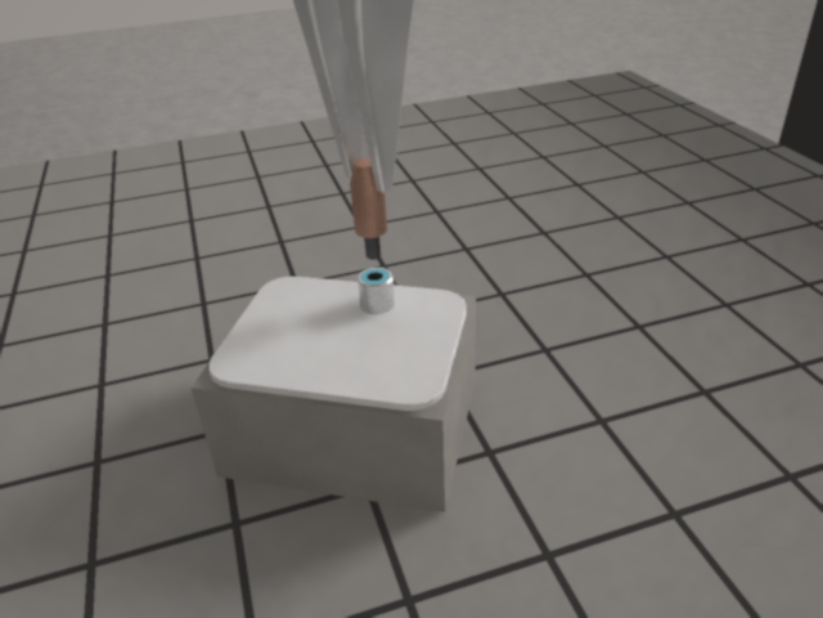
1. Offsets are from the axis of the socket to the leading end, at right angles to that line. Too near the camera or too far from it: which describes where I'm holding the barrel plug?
Too far from it.
